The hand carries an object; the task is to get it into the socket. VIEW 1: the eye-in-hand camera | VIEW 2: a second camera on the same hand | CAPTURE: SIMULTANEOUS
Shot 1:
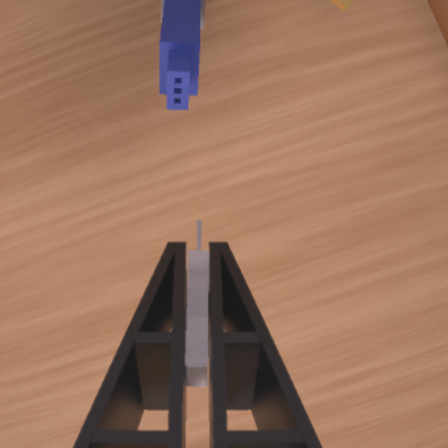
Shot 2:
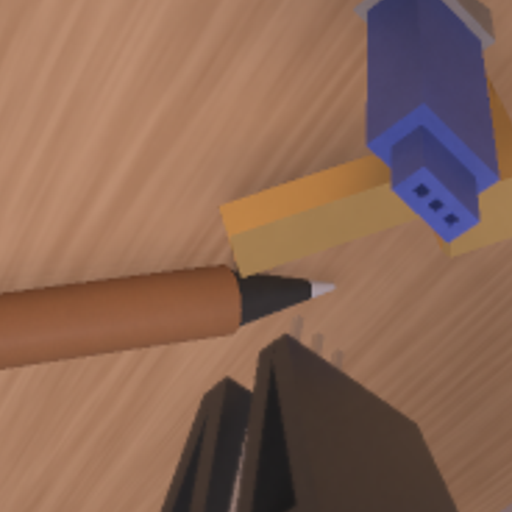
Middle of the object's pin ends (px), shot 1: (199, 229)
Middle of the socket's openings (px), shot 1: (177, 91)
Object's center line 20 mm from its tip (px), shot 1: (197, 322)
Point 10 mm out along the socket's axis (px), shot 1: (176, 119)
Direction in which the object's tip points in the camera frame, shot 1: [0.02, -0.85, 0.53]
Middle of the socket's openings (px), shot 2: (436, 205)
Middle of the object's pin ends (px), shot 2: (318, 335)
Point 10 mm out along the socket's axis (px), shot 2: (439, 261)
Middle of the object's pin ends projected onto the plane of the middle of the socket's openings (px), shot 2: (328, 163)
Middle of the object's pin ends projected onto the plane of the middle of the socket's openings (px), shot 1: (200, 136)

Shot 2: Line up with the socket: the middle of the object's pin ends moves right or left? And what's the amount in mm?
11.7 mm right

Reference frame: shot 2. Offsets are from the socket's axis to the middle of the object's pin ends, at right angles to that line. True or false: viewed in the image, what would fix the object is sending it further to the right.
True

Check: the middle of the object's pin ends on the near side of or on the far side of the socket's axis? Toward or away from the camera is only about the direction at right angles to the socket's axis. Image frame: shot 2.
Near side

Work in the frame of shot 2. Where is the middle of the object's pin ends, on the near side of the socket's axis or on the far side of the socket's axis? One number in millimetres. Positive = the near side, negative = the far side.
5.6

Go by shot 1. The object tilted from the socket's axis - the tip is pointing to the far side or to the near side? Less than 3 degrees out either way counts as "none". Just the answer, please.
Near side
